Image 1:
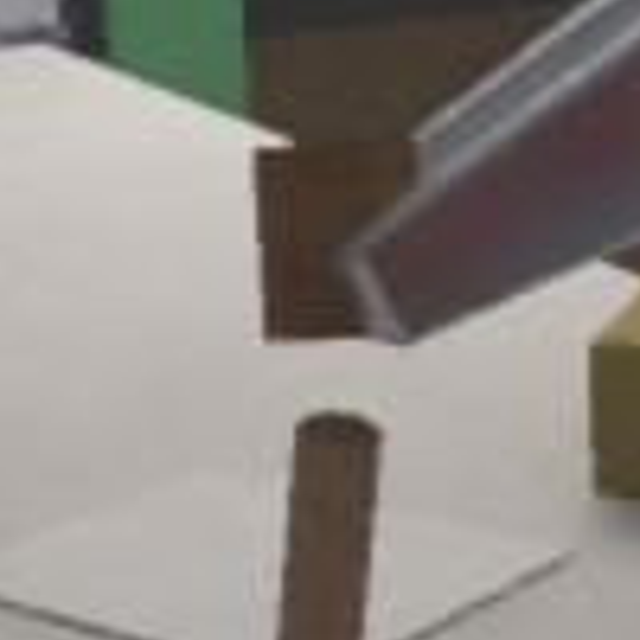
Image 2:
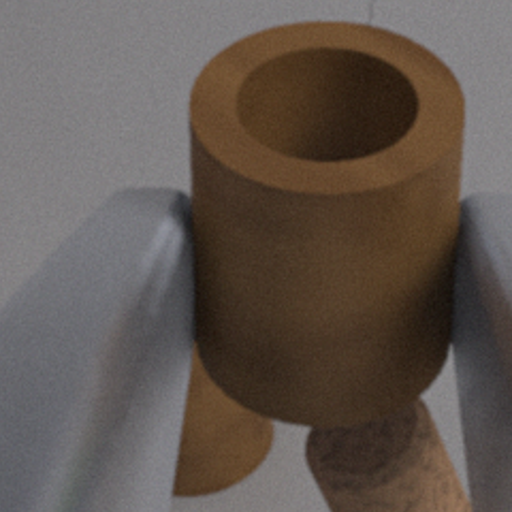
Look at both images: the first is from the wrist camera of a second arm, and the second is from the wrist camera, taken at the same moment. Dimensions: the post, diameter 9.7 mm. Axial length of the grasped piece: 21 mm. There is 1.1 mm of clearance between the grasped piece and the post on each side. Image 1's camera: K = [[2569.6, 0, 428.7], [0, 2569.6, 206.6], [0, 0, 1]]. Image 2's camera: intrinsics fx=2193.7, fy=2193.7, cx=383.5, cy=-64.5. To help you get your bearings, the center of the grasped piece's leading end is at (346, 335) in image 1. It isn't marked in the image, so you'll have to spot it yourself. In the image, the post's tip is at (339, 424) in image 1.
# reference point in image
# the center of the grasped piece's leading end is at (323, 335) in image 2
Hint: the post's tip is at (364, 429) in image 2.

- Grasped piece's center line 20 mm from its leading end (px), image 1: (334, 151)
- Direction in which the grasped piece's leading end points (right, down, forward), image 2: [-0.03, 0.83, 0.56]
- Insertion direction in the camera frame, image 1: [-0.10, 0.96, 0.28]
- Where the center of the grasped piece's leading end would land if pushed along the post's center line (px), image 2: (366, 428)
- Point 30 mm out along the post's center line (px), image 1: (363, 161)
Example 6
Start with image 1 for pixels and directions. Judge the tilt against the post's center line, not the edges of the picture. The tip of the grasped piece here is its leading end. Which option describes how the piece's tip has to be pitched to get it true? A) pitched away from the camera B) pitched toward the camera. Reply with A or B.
A
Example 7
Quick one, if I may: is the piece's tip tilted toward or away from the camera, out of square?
Toward
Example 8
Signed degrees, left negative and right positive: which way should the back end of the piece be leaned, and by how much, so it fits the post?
+9°
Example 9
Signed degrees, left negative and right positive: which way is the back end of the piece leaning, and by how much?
-9°
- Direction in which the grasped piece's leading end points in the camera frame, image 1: [0.07, 1.00, 0.00]
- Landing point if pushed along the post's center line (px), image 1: (338, 423)
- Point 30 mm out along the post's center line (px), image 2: (227, 136)
